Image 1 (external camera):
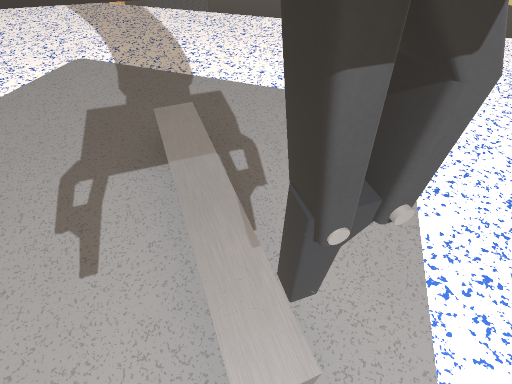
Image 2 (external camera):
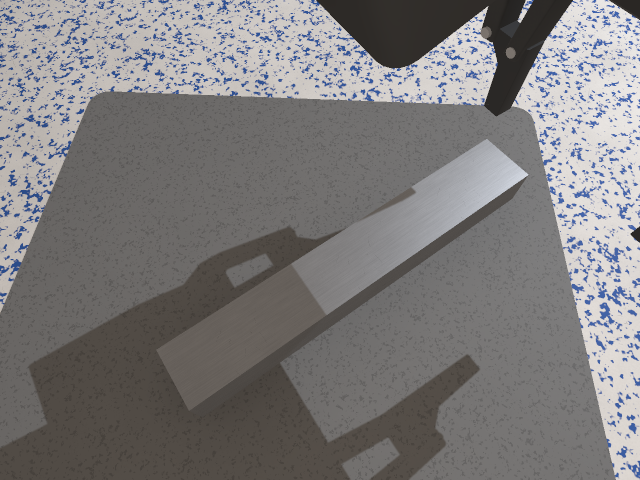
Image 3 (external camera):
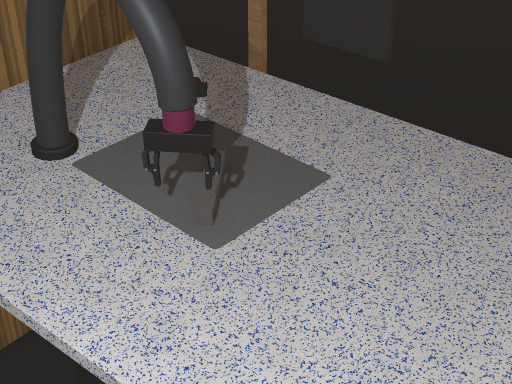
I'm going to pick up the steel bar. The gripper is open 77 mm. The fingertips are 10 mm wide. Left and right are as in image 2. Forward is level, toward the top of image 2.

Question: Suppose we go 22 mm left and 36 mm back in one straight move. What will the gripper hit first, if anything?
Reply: Nothing
